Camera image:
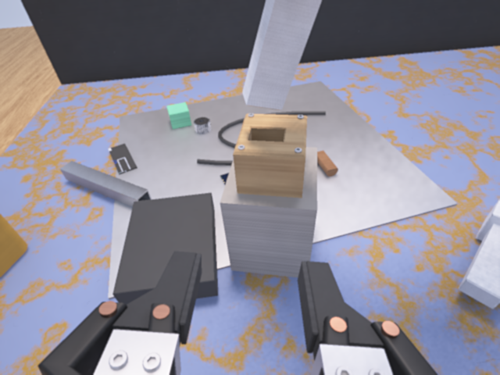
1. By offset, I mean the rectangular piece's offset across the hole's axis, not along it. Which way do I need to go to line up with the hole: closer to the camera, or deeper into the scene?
Closer to the camera.
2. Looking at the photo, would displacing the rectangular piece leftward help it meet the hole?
No
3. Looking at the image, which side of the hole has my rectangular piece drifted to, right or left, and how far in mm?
Left, 3 mm
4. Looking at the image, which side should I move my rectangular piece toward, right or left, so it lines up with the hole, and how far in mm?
Right, 3 mm
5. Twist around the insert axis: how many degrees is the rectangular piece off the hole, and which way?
19°, counterclockwise
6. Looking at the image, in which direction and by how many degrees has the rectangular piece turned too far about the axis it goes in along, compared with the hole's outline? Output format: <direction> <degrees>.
counterclockwise 19
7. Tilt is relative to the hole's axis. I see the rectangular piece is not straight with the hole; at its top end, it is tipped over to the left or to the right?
It is tipped to the right.
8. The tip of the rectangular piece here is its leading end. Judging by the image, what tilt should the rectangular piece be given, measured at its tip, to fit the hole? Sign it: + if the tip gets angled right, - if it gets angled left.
17°
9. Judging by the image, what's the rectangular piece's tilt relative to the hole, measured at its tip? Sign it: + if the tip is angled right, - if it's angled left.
-17°
